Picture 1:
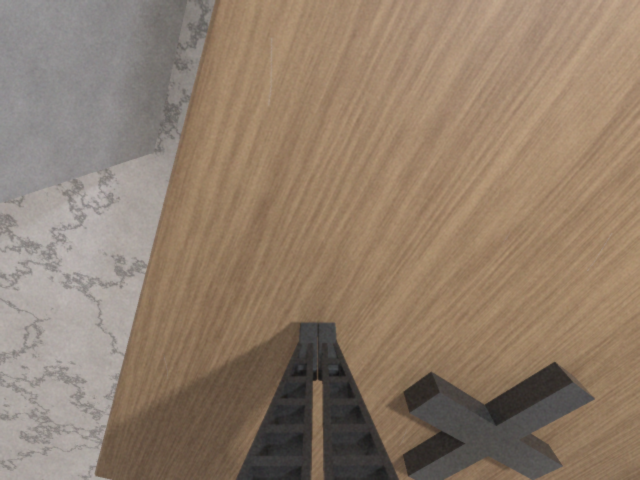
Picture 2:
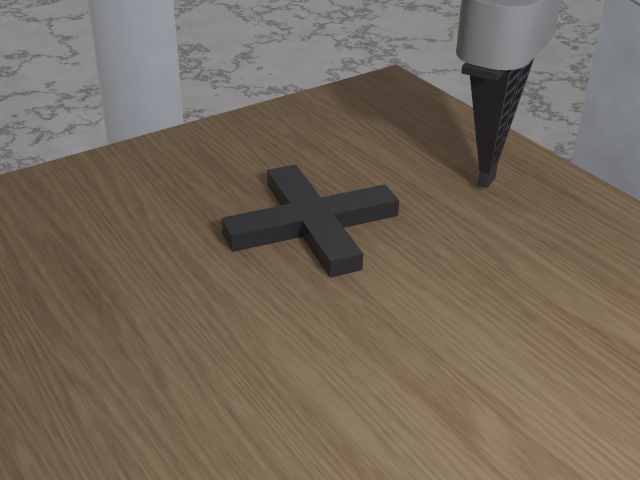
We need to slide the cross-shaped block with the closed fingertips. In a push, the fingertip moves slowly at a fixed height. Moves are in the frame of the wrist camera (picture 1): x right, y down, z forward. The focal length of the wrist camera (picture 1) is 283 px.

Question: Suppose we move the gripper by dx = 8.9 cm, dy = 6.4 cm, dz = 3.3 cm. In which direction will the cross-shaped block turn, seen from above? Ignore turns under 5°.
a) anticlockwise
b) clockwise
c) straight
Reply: c
